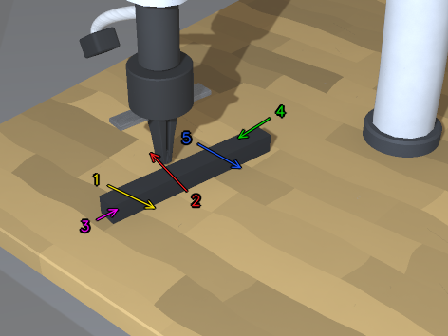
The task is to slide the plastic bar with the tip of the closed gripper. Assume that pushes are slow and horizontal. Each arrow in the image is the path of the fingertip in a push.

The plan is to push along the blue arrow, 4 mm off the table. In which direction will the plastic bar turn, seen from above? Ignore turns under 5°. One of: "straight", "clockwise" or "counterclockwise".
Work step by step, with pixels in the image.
The push goes from [198, 144] to [240, 167].
In the image, it goes mostly right.
The center of mass is at [189, 172]. Projected to the push's height, it's at [189, 177].
The push's line passes above the center of mass.
Pushing right, above the center of mass, turns it clockwise.
Answer: clockwise
